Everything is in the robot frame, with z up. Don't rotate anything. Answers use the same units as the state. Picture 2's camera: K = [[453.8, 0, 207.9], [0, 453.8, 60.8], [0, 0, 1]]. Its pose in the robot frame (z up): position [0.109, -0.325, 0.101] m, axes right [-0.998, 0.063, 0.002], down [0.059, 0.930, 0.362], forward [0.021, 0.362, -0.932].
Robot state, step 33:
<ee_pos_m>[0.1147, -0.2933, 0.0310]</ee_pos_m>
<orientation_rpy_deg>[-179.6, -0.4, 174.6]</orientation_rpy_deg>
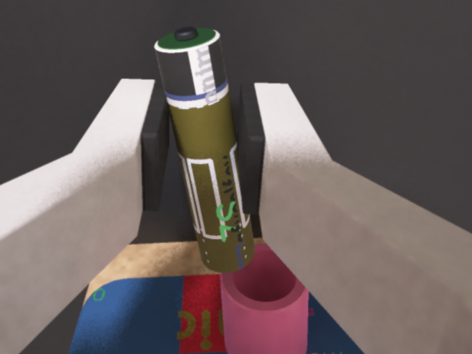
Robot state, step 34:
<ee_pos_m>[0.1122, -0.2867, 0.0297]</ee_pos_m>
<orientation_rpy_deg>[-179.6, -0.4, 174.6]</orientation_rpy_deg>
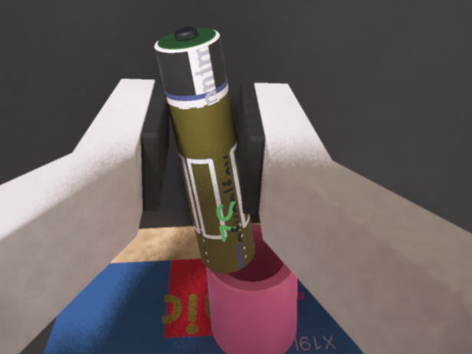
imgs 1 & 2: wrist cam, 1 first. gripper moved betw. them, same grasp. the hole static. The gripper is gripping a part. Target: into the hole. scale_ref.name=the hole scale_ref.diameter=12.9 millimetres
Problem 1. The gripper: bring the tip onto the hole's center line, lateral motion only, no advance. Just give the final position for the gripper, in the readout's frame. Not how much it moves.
[0.1078, -0.2867, 0.0298]
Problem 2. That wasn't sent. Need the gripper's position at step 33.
[0.1147, -0.2933, 0.0310]
